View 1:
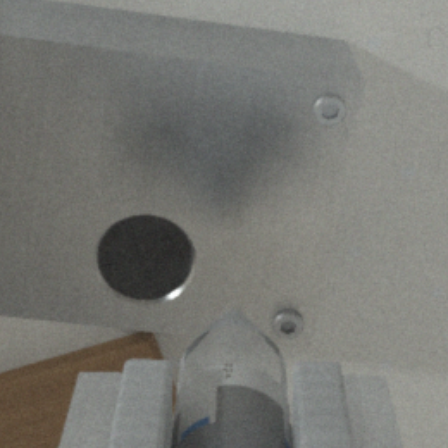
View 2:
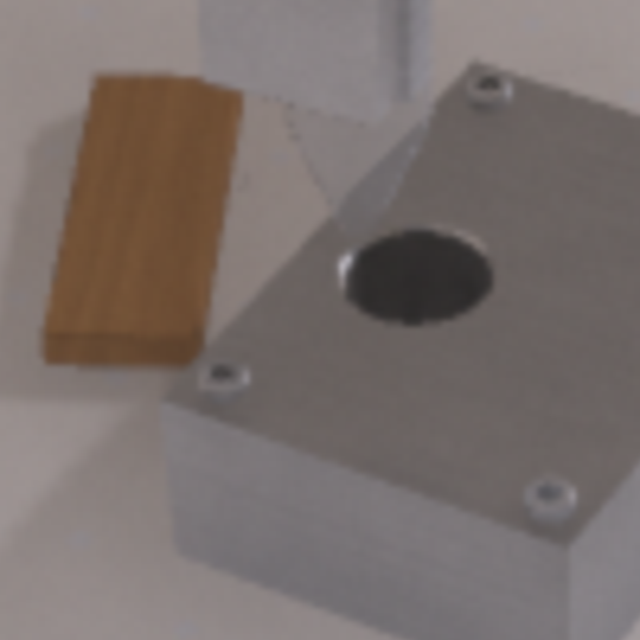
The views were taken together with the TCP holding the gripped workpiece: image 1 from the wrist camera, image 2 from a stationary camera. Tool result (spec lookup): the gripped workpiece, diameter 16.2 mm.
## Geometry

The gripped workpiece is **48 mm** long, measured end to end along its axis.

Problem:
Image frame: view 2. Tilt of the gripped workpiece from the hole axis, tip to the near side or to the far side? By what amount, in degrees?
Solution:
1° to the near side

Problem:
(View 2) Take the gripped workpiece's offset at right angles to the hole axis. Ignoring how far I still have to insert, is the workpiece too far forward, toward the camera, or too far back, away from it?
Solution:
It's too far forward.

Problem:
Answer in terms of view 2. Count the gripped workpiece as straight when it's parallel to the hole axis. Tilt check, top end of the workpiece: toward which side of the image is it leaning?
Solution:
Right

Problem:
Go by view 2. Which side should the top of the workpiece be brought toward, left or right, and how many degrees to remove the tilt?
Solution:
Left, 3°

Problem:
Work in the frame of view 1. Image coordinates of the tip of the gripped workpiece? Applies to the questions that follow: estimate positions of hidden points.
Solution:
(233, 319)

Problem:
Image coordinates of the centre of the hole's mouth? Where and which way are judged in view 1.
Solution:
(145, 260)

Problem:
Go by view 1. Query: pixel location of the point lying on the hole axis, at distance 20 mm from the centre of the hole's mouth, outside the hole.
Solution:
(137, 325)

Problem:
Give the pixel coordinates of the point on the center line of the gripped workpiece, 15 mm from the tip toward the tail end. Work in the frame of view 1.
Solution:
(232, 374)

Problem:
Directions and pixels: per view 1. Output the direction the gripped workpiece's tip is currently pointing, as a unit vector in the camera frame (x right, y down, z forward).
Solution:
[-0.01, -0.26, 0.97]

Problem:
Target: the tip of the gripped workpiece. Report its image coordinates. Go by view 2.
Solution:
(357, 225)

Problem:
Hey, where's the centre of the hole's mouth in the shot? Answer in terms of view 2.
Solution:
(417, 273)

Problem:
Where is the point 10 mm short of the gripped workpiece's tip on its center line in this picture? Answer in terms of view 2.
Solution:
(357, 152)

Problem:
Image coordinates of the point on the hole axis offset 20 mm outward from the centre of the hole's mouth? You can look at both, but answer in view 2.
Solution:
(410, 134)

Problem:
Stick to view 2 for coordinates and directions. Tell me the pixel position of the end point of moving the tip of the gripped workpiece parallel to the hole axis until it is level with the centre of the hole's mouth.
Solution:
(366, 355)

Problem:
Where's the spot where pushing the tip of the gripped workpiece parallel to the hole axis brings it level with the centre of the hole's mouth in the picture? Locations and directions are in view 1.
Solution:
(230, 259)
